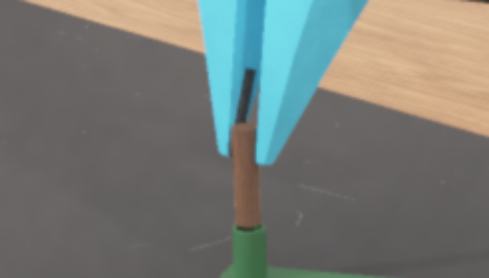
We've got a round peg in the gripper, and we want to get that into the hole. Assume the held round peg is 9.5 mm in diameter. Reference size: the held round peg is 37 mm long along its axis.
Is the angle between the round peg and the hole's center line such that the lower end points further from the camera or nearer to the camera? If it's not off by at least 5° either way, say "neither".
neither
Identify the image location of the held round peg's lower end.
(248, 222)
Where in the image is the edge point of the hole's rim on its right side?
(262, 226)
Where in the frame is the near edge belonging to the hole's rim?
(249, 231)
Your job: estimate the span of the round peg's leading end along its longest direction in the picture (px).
25 px
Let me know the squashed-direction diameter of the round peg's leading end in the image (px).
9 px
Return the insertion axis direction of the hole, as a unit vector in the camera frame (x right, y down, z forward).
[0.01, 0.93, 0.37]
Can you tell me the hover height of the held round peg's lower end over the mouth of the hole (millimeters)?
1.7 mm
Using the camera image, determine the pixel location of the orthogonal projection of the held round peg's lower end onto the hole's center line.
(248, 222)
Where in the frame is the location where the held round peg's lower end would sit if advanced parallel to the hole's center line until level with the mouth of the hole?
(248, 226)
